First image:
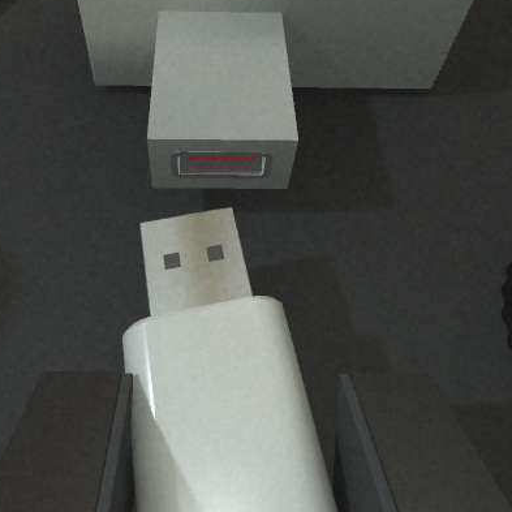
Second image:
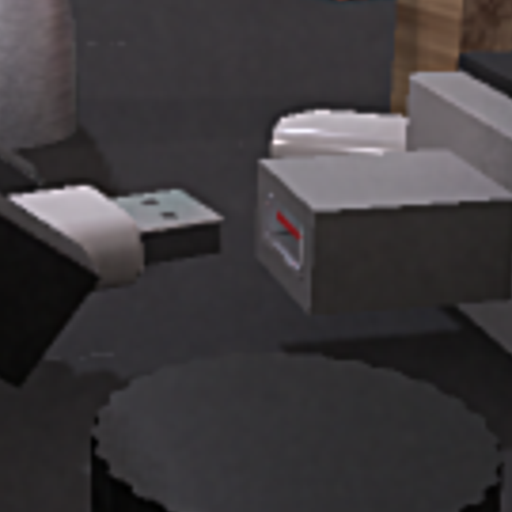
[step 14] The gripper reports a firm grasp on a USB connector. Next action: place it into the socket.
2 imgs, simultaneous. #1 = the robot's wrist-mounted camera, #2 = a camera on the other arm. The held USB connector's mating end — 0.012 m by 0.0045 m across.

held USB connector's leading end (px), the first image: (186, 221)
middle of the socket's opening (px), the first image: (221, 165)
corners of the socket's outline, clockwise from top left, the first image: (177, 155), (266, 156), (263, 174), (178, 174)
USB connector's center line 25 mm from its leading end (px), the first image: (226, 452)
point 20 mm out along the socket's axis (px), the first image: (223, 312)
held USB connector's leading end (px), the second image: (201, 220)
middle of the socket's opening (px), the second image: (283, 234)
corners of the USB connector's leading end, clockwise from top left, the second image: (179, 188), (224, 217), (223, 253), (179, 222)
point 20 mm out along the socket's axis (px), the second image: (122, 245)
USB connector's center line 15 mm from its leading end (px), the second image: (88, 237)
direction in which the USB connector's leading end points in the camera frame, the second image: [0.92, -0.11, 0.38]
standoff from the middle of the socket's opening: 9 mm
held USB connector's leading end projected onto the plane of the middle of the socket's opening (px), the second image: (270, 215)
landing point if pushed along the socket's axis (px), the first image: (188, 162)
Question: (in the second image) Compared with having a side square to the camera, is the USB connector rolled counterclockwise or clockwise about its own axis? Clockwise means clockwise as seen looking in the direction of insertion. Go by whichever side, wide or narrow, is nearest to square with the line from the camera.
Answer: clockwise
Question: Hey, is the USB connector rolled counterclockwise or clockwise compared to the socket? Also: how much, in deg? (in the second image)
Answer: 0 degrees
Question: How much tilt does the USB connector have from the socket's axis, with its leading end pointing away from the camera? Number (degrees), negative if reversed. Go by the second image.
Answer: 10
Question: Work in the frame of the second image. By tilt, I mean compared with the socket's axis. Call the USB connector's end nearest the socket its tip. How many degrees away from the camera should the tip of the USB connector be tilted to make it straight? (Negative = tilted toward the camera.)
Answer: -10°
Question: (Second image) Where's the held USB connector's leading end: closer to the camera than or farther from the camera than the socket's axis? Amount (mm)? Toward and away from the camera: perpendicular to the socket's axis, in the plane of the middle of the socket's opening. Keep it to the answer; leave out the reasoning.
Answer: farther, 4 mm
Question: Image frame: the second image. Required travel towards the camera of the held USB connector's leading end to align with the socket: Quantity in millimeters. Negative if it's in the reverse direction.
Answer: 4
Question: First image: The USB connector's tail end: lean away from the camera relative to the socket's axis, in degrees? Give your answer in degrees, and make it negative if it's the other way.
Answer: 1
